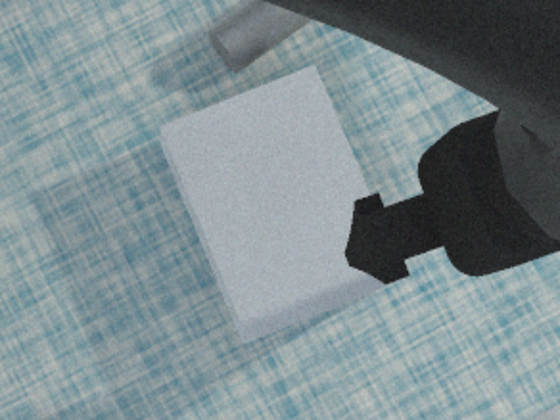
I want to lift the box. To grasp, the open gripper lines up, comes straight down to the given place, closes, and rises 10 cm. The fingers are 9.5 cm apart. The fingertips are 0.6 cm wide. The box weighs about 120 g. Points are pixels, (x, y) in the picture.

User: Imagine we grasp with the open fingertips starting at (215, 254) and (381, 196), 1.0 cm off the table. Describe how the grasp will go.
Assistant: A finger hits the box on the way in.
